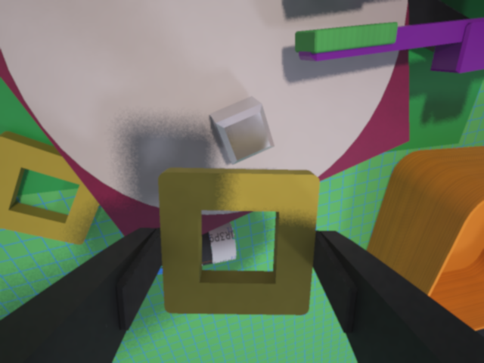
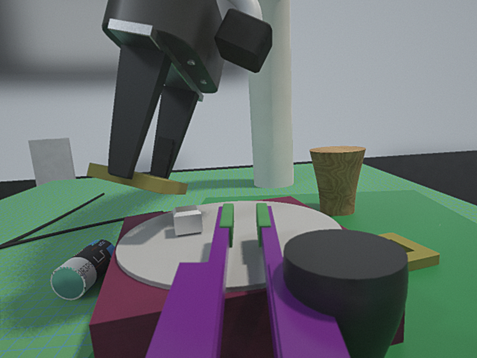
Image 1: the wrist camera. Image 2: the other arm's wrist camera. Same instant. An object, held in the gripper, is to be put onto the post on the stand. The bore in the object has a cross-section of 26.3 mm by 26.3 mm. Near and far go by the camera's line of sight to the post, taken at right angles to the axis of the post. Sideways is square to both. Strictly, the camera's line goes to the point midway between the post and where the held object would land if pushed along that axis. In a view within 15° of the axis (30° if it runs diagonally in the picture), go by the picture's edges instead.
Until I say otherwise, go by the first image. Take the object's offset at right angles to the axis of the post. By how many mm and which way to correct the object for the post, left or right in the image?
20.5 mm right
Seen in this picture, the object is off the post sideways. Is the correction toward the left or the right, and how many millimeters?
Toward the right, 20.5 mm
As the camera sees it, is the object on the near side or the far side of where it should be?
the far side
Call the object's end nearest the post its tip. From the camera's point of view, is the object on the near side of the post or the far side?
The far side.
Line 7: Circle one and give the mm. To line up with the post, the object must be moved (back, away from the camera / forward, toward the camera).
Forward, toward the camera, 26.3 mm
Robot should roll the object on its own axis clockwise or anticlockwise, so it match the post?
anticlockwise
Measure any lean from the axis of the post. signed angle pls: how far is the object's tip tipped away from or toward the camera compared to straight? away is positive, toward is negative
+20°
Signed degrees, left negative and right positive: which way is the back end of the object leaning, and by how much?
-6°
